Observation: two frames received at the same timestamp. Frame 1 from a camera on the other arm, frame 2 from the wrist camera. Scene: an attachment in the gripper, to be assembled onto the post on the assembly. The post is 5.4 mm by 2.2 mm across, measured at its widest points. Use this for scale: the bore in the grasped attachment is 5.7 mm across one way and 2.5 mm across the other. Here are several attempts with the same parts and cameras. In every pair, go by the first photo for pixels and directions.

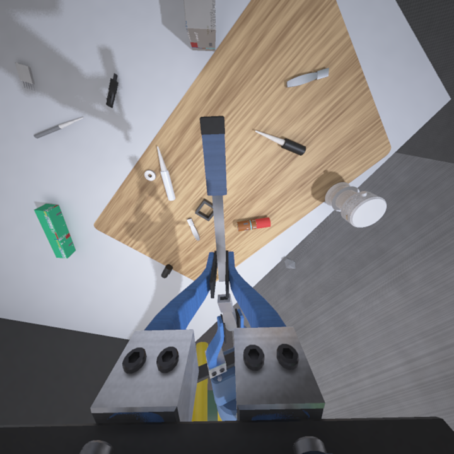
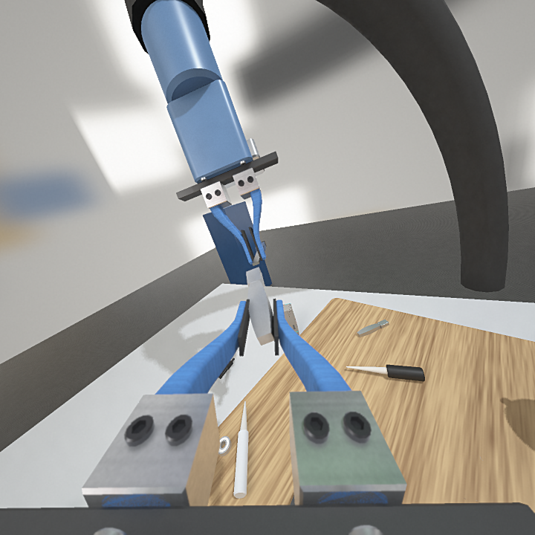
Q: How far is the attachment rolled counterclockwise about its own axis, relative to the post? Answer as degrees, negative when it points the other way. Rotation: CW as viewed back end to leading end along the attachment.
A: -0.2

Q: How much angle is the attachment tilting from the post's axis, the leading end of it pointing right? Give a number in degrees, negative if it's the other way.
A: -6.3

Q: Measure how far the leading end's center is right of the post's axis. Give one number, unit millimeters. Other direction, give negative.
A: -0.2

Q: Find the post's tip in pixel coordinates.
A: (223, 280)

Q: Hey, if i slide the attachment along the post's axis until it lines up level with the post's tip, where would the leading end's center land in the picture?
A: (222, 278)

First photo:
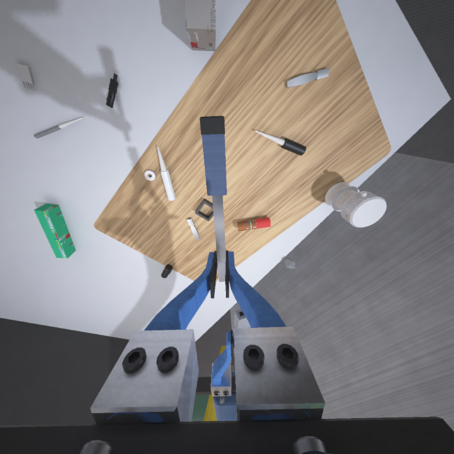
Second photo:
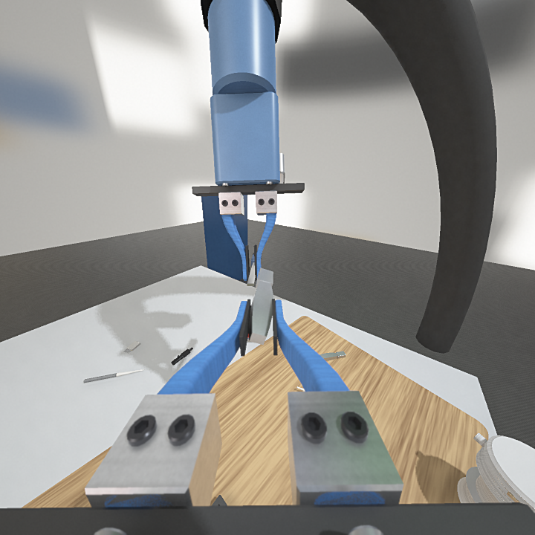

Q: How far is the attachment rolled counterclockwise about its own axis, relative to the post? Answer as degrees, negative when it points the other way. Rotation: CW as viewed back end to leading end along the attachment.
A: -19.5

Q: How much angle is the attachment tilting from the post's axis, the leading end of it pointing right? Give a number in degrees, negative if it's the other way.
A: +2.5

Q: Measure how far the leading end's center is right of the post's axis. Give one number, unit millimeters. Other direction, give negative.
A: +12.6

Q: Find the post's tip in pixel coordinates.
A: (223, 280)

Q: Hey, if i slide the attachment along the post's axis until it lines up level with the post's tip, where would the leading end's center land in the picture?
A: (243, 297)
